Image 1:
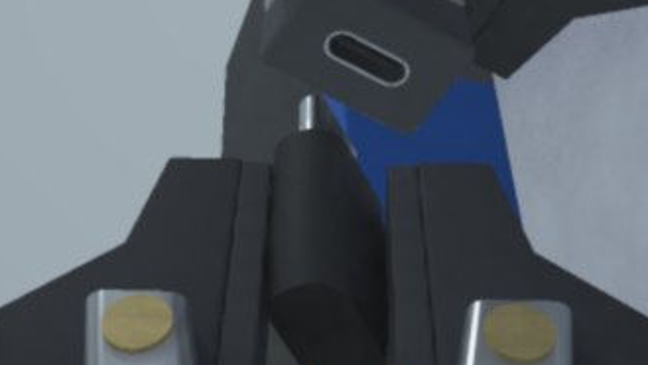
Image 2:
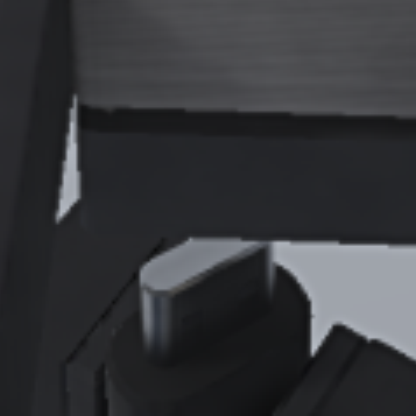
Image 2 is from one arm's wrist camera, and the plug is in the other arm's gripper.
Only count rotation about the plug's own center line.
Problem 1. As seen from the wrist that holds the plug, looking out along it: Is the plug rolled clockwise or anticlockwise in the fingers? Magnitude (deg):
26° anticlockwise
